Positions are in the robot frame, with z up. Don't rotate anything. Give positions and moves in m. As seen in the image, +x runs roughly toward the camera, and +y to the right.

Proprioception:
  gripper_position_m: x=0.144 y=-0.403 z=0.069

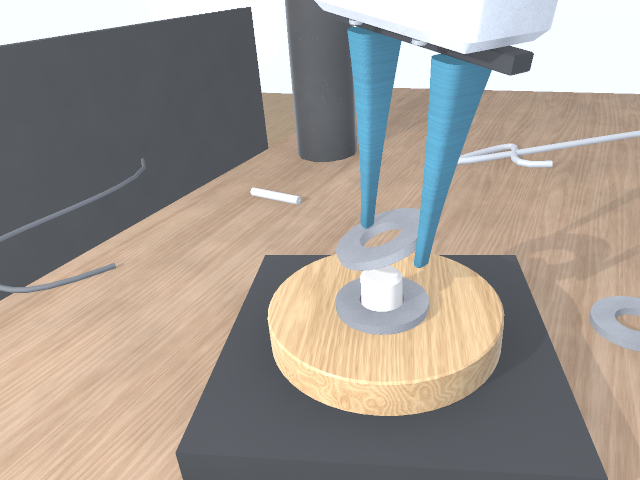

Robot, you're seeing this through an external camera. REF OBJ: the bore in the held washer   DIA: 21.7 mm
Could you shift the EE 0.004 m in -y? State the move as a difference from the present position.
x=0.000 y=-0.004 z=0.000
